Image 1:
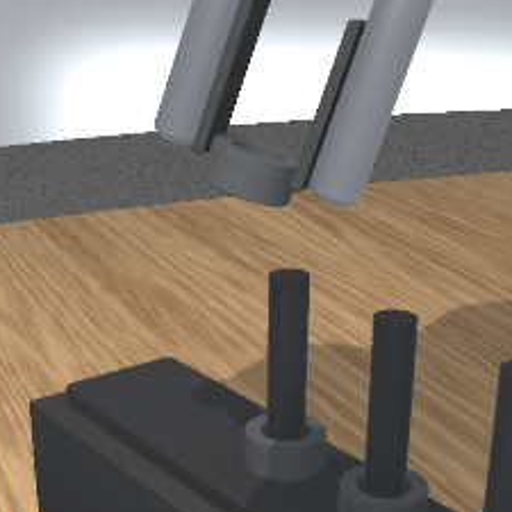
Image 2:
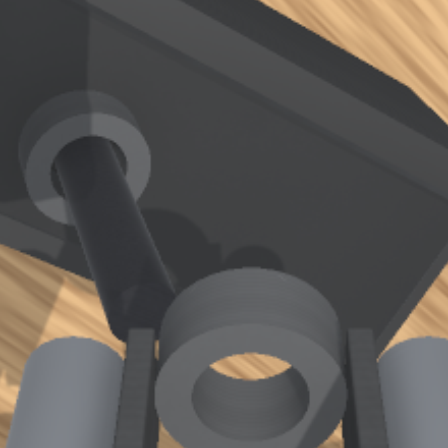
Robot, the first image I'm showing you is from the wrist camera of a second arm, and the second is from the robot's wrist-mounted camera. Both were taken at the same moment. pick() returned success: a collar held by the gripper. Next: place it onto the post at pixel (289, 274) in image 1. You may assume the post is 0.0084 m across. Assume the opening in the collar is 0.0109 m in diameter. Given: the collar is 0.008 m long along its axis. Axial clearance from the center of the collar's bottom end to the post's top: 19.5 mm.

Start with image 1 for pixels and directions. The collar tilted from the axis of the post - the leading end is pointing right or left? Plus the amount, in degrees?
18 degrees left
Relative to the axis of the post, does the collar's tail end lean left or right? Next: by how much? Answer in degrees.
18 degrees right
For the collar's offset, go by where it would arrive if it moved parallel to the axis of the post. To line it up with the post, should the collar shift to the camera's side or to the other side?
the other side
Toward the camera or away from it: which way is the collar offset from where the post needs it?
Toward
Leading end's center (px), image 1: (245, 189)
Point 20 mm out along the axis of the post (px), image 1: (291, 179)
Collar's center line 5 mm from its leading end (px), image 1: (253, 165)
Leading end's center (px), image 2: (250, 338)
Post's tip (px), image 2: (144, 314)
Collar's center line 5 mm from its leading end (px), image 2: (250, 374)
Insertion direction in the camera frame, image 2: [-0.30, -0.38, 0.88]
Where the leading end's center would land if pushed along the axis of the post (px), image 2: (198, 235)
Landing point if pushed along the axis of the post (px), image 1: (244, 285)
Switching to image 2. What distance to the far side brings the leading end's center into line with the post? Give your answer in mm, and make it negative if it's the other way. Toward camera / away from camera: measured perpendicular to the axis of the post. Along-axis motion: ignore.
+6.7
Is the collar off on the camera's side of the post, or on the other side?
the camera's side
